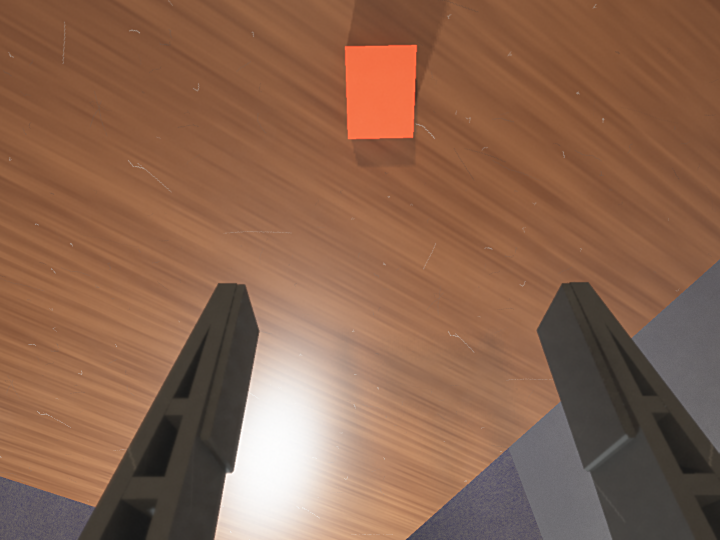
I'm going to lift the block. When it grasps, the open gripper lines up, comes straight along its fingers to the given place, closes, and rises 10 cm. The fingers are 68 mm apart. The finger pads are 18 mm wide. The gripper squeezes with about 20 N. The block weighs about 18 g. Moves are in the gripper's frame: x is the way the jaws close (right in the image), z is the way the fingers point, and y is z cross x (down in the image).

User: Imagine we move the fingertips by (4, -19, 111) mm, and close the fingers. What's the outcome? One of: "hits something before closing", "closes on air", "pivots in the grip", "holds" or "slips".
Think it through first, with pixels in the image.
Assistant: Open fingertips: (303, 40) and (484, 40)
Their height above the table: 19 mm
Way in: clear.
The fingers overlap it by 8 mm from their tips.
Width at the pads: 26 mm
Once gripped, the pads press on it head-on.
Weight: about 18 g
Center of mass: (379, 91)
The pads can hold that.
Answer: holds

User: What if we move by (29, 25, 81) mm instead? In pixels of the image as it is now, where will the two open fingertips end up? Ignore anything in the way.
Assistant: (370, 184) and (539, 184)

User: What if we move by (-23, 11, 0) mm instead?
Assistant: (168, 335) and (440, 334)

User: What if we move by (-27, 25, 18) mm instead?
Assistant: (187, 309) and (412, 309)

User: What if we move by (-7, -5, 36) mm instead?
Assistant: (244, 196) and (487, 195)

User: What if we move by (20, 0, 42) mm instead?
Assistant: (342, 195) and (571, 195)

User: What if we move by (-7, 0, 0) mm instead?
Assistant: (222, 308) and (516, 307)

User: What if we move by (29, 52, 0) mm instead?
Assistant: (372, 405) and (583, 404)
